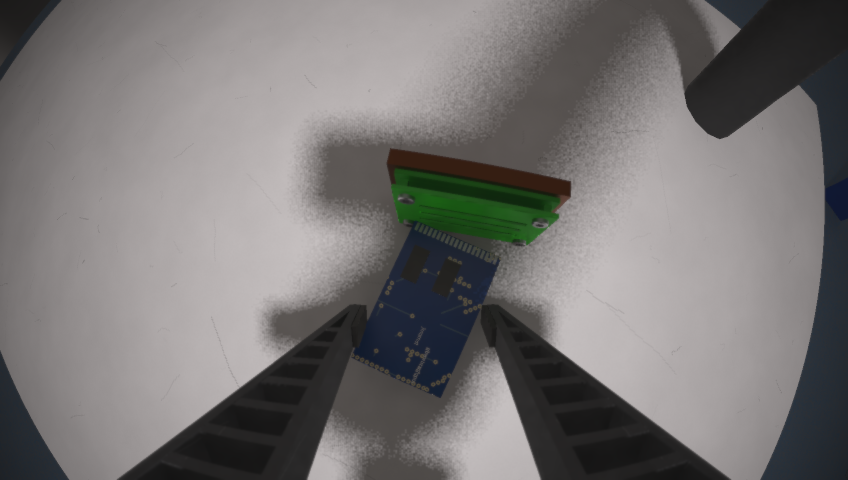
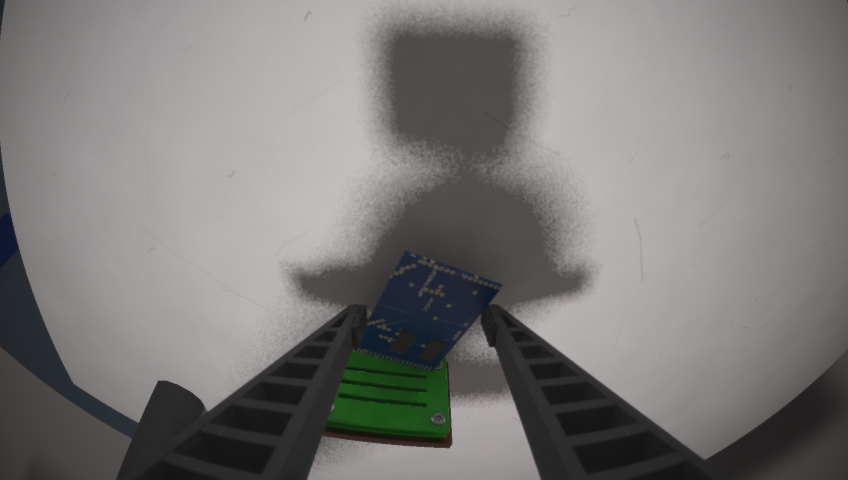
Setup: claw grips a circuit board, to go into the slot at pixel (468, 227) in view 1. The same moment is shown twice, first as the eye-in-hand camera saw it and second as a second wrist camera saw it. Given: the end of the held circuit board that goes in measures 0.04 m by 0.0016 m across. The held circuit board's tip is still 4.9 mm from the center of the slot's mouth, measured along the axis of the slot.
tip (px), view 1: (458, 239)
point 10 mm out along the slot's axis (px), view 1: (464, 250)
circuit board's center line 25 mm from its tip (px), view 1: (434, 292)
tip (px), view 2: (393, 361)
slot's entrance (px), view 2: (384, 371)
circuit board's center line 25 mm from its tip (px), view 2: (413, 331)
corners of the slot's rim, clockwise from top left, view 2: (343, 364), (426, 374), (426, 378), (342, 368)
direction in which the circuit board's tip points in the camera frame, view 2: [-0.41, 0.73, 0.54]
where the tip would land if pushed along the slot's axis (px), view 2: (392, 366)
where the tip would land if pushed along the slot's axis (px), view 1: (459, 228)

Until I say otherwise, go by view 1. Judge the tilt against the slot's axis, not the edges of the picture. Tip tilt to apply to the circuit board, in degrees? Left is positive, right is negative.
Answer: +14°

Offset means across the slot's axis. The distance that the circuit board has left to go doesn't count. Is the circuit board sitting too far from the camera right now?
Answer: Yes

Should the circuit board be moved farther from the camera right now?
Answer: No

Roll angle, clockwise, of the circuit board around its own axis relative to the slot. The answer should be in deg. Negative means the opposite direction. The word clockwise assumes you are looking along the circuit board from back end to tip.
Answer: 0
